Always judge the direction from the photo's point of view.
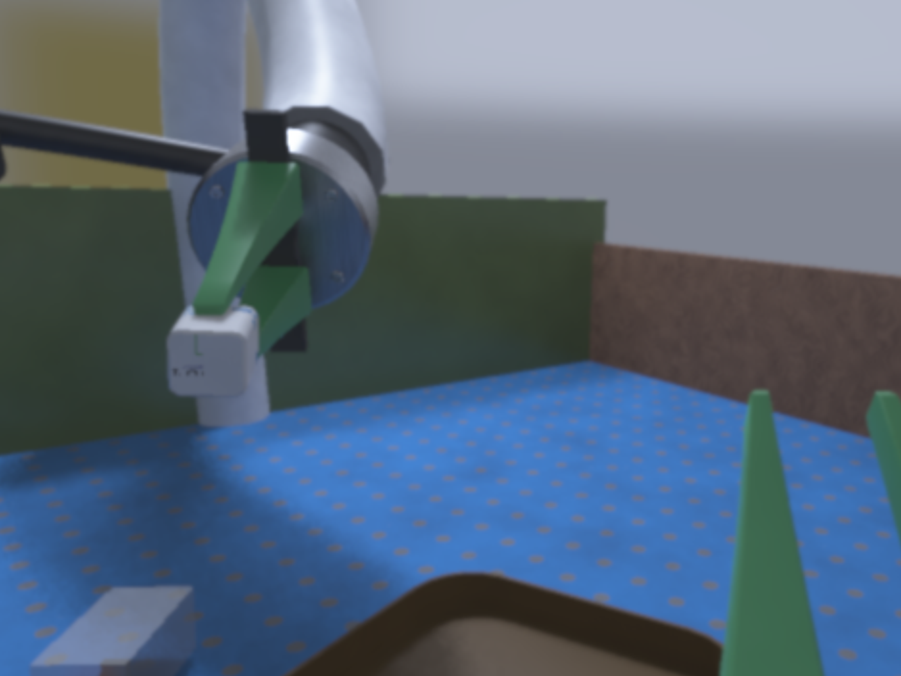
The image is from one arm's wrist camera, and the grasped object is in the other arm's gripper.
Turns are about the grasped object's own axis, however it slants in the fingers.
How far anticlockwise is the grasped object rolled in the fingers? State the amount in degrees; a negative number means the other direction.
-5.3
